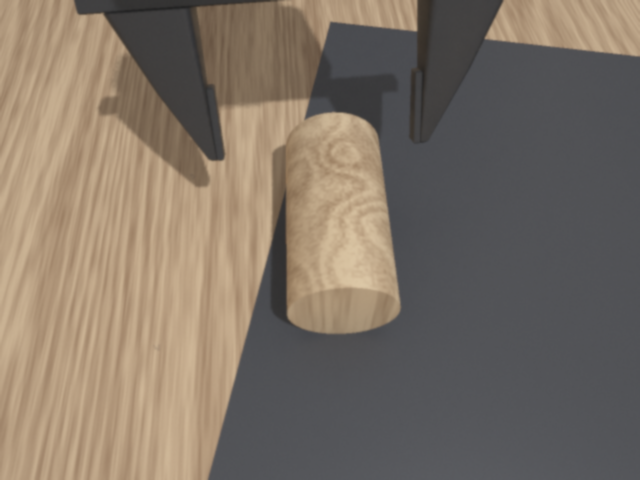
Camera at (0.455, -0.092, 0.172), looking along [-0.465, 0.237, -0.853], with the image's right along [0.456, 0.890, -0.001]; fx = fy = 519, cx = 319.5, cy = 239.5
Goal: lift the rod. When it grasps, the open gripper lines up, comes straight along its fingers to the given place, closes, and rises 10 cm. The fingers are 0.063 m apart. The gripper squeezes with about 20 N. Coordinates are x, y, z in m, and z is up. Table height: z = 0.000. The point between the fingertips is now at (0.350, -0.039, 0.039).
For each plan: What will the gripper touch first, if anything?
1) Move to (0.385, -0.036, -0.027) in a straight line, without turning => The table
